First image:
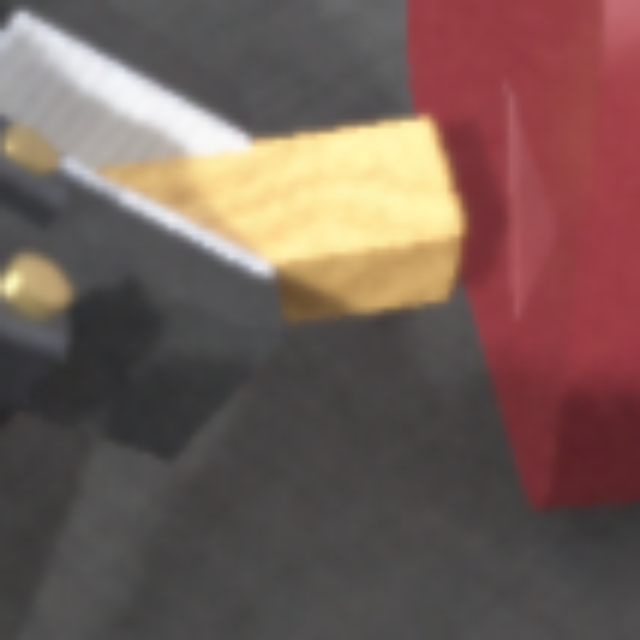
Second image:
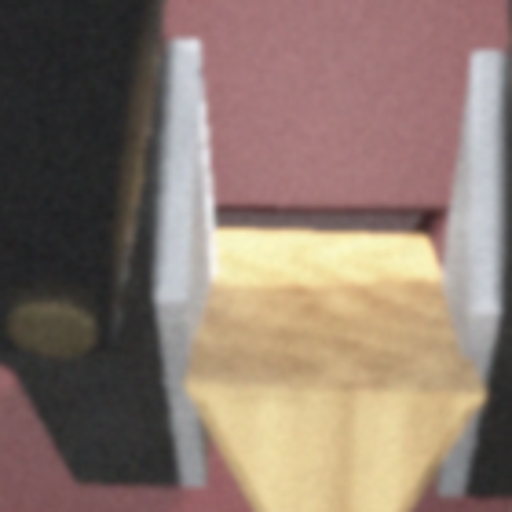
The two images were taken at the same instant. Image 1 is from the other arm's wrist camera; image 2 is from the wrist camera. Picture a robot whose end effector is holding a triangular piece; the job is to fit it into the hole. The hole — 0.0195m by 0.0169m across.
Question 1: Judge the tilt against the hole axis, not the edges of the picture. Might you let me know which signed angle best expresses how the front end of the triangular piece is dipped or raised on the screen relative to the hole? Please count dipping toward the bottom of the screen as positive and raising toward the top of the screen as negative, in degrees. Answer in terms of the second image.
-5°

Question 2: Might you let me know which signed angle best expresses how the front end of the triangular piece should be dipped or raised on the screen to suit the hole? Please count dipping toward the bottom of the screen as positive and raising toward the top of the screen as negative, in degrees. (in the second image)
+5°
